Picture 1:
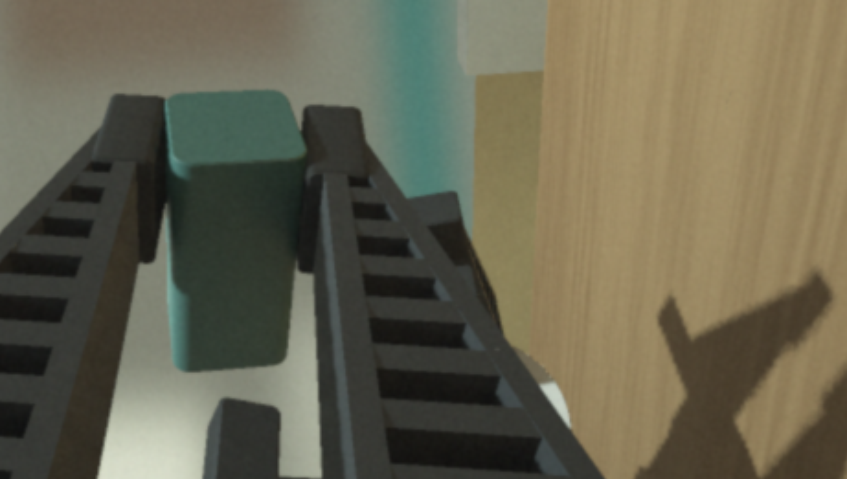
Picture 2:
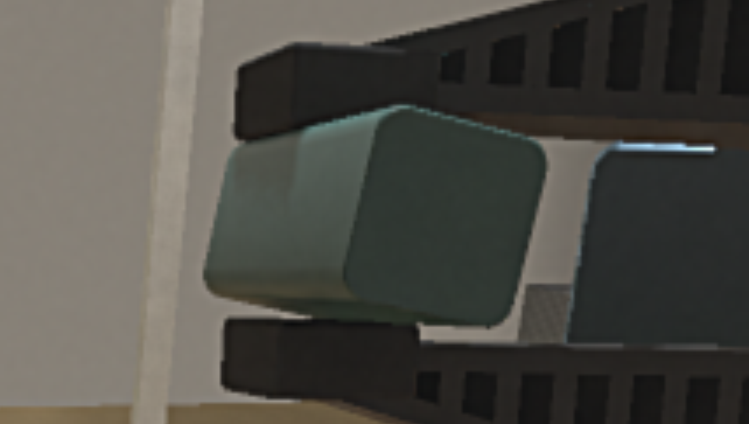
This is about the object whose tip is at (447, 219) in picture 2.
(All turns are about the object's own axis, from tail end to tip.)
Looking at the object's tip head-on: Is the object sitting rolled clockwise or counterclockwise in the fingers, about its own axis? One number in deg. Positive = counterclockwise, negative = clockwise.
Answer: -10
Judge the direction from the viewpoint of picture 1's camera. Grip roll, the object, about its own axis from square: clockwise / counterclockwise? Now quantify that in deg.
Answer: 10° counterclockwise
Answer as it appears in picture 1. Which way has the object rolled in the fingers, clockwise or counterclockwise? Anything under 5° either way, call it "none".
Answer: counterclockwise
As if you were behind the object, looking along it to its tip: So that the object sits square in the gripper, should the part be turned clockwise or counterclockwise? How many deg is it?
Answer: 10° clockwise
